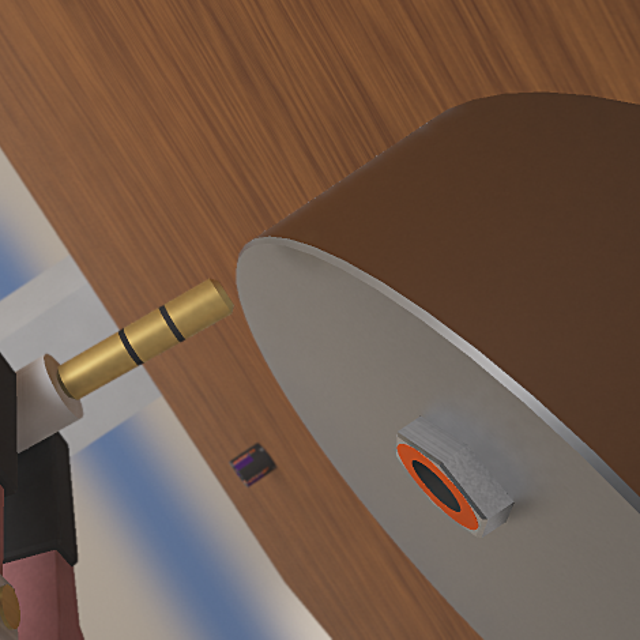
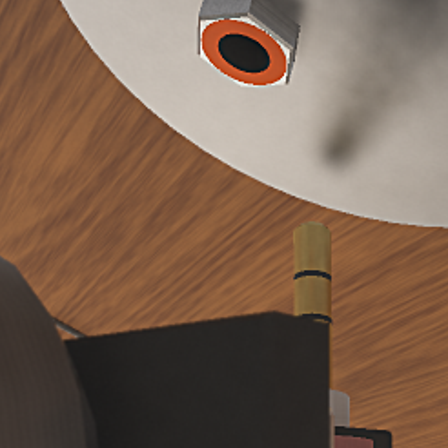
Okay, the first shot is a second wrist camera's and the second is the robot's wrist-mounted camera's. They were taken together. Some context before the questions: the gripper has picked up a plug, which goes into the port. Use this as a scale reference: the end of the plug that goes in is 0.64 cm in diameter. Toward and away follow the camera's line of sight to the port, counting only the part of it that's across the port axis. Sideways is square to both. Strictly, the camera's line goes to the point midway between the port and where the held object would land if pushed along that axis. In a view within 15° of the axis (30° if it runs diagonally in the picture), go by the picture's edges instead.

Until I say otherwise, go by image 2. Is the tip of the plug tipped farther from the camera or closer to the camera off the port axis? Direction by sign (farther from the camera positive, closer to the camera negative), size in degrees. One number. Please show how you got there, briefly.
Tip at (312, 227)
10 mm back along its center line: (312, 283)
If it were straight, that would be at (299, 278)
The difference has a component of 1.7 px farther from the camera
At about 2.78 px/mm, that's 1.7 / 2.78 = 0.6 mm
Its rear end leans asin(0.6 / 10) = 3° that way, so its tip points closer to the camera
Answer: -3

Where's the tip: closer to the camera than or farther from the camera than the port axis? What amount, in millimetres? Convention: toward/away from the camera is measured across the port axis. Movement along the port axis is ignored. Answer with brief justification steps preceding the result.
Image 2: tip at (312, 227), port at (244, 53)
Image 1: tip at (226, 292), port at (435, 485)
Let g be the gap along the axis, d the offset away from image 2's camera, and s the offset to the right in image 2
s ≈ 16.1 mm
In image 2 it looks 21.4 mm out along the axis: 0.79 g + 0.61 d - 0.04 s = 21.4
In image 1 it looks -36.1 mm across the axis (down is positive): -0.93 d - 0.36 s = -36.1
Solving: g = 2.7 mm, d = 32.6 mm
Answer: 32.6 mm farther

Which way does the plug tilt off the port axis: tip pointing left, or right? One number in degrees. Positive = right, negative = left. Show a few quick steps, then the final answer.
Tip at (312, 227)
10 mm back along its center line: (312, 283)
If it were straight, that would be at (299, 278)
The difference has a component of 14.0 px right
At about 6.04 px/mm, that's 14.0 / 6.04 = 2.3 mm
Its rear end leans asin(2.3 / 10) = 13° that way, so its tip points left
Answer: -13
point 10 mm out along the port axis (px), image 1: (368, 530)
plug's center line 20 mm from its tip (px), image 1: (115, 355)
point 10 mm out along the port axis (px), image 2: (226, 115)
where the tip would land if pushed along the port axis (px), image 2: (315, 212)
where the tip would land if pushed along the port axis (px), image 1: (241, 282)

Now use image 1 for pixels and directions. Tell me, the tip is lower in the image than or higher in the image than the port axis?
higher

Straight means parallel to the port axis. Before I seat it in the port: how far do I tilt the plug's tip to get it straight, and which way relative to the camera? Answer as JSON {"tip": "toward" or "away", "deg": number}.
{"tip": "away", "deg": 12}

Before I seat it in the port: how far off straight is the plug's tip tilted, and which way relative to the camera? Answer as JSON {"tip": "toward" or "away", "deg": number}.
{"tip": "toward", "deg": 12}
